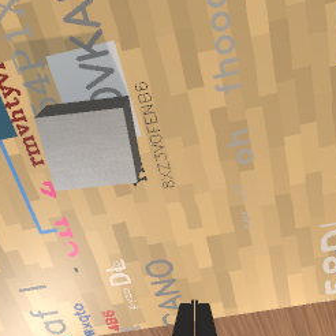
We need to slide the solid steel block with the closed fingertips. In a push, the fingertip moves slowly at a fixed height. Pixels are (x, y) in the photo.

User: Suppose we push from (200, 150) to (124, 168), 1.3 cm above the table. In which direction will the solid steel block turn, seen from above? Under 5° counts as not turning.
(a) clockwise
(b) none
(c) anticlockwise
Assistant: a
